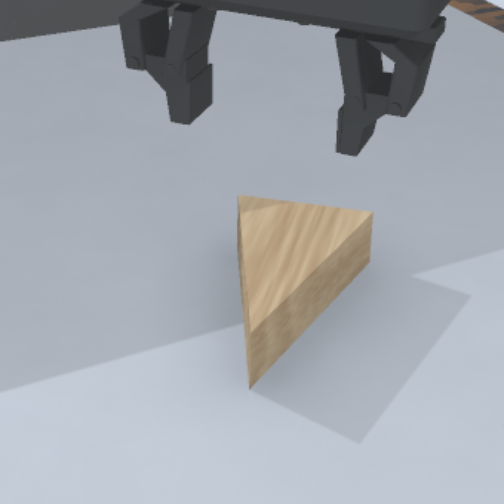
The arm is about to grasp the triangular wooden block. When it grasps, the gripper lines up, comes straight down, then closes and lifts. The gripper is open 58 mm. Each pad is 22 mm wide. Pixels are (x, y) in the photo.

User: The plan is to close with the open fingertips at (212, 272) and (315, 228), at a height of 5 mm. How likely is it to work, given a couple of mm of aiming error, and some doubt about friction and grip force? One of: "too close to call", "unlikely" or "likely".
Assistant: too close to call
